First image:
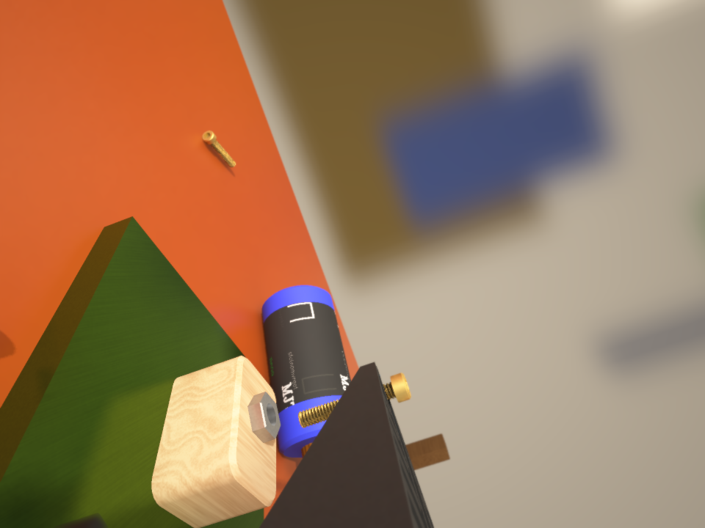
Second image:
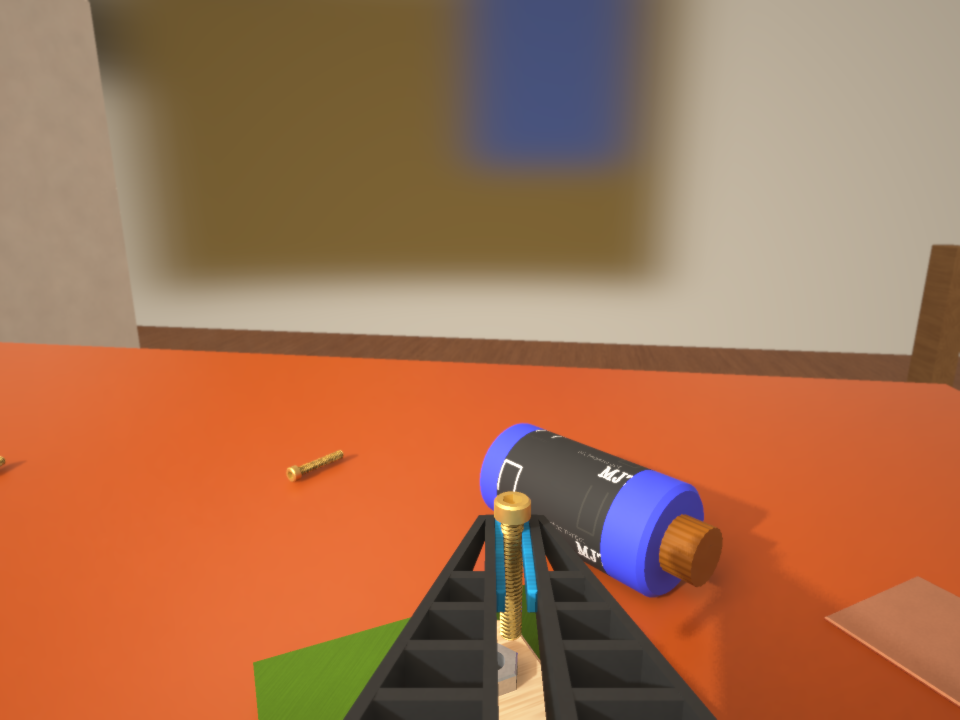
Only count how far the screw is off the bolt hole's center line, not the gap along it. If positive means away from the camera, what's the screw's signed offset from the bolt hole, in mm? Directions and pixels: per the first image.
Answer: +1.7 mm
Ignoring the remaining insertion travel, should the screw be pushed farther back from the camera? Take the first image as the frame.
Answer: No.
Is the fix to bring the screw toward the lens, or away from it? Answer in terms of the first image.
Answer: Toward the lens, 1.7 mm.
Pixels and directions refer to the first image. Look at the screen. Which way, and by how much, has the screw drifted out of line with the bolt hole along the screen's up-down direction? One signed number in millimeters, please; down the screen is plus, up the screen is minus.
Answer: +4.1 mm
